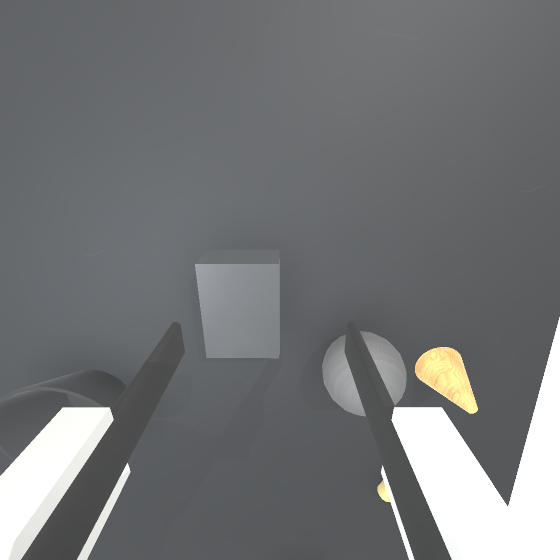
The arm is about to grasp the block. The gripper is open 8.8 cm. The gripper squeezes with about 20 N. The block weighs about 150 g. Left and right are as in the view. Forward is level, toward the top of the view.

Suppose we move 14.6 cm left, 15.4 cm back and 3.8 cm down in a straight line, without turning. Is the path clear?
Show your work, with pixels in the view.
Path of the gripper's tip: (264, 337) to (106, 458)
Height above the table: 9.0 cm to 5.1 cm
Nothing is in the way.
Answer: Yes.
